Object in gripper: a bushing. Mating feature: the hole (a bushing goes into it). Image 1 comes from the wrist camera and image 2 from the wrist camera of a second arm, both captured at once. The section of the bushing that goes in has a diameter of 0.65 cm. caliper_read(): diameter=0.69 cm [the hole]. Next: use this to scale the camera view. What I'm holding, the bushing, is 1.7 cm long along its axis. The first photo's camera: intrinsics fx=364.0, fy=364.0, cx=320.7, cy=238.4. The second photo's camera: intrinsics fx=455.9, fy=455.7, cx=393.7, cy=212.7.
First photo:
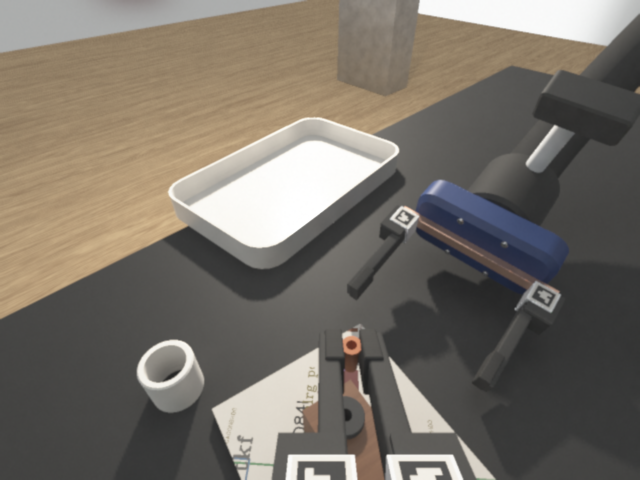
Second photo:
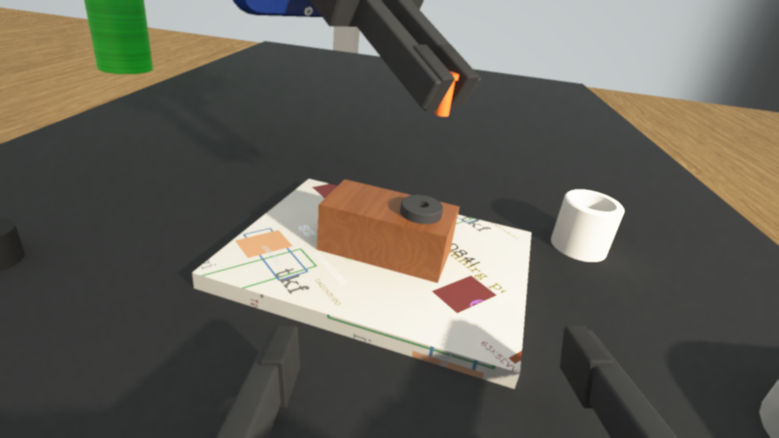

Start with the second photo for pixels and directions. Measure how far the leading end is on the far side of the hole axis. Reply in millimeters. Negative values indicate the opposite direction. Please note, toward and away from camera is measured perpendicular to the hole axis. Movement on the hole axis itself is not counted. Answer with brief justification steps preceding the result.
The second photo: leading end at [441, 114], hole at [422, 204]
The first photo: leading end at [350, 365], hole at [345, 414]
Let g be the gap along the axis, d the offset away from the second photo's camera, and s the offset to the right in the second photo
s ≈ 2.0 mm
In the second photo it looks 39.7 mm out along the axis: 0.89 g + 0.45 d = 39.7
In the first photo it looks 20.1 mm out along the axis: 0.38 g - 0.73 d + 0.57 s = 20.1
Solving: g = 45.7 mm, d = -2.2 mm
Answer: -2.2

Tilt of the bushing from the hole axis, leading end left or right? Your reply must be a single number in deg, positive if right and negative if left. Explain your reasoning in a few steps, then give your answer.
Leading end at [441, 114]
10 mm back along its center line: [445, 91]
If it were straight, that would be at [444, 91]
The difference has a component of 0.3 px right
At about 2.37 px/mm, that's 0.3 / 2.37 = 0.1 mm
Its top leans asin(0.1 / 10) = 1° that way, so its leading end points left
Answer: -1

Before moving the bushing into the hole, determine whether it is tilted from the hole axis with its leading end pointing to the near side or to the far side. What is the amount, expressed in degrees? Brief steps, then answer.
If it were straight, the bushing would be seen about 74° from end-on
It's seen about 76° from end-on
Its top leans 76 - 74 = 2° to the far side, so its leading end points to the near side
Answer: near side, 2°
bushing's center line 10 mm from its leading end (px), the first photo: [351, 354]
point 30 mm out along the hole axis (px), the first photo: [348, 388]
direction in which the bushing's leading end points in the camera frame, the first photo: [0.03, 0.74, 0.67]
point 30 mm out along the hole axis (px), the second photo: [431, 145]
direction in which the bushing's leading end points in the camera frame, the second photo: [-0.13, 0.88, 0.45]
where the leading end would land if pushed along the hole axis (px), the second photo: [425, 206]
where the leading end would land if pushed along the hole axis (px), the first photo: [345, 409]
